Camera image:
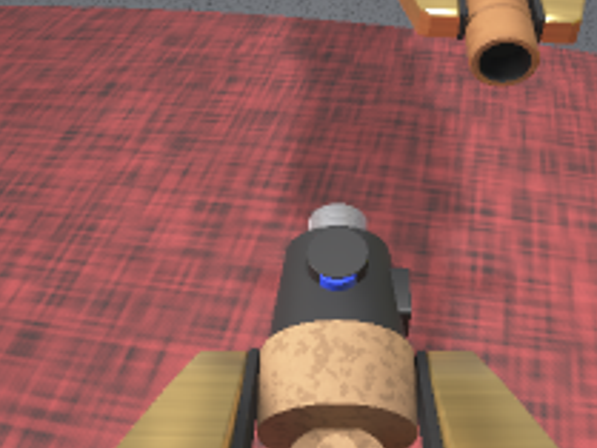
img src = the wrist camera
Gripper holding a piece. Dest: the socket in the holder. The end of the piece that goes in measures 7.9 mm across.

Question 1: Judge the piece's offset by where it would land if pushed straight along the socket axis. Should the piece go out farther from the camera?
No
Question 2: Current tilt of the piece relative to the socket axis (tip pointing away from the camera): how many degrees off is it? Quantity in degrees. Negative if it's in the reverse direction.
0
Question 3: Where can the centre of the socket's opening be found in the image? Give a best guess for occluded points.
[504, 62]
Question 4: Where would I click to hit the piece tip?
[338, 221]
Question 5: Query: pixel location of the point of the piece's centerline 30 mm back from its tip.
[337, 427]
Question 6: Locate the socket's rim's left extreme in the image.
[477, 64]
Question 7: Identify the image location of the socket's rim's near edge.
[505, 42]
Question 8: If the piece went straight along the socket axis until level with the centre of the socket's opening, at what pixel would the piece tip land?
[339, 91]
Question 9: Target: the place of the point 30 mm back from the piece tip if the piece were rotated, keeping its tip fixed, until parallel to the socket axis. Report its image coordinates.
[337, 427]
